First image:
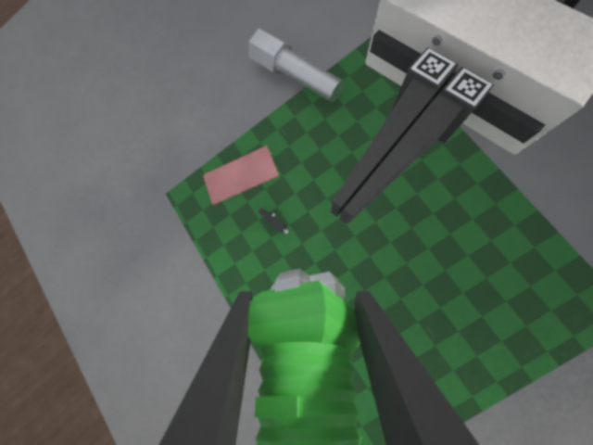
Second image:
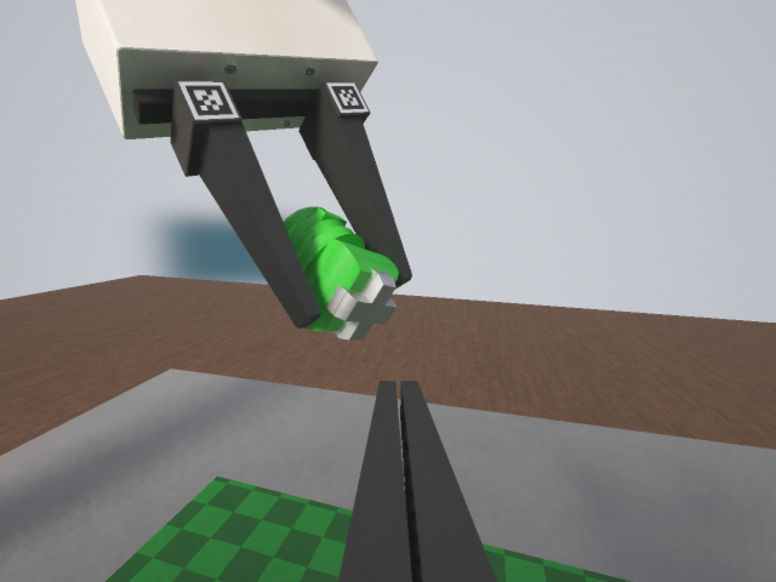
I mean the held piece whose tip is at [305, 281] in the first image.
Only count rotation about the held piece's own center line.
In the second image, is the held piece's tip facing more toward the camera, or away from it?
Toward
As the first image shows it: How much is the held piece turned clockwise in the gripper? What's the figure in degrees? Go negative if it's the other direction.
-30
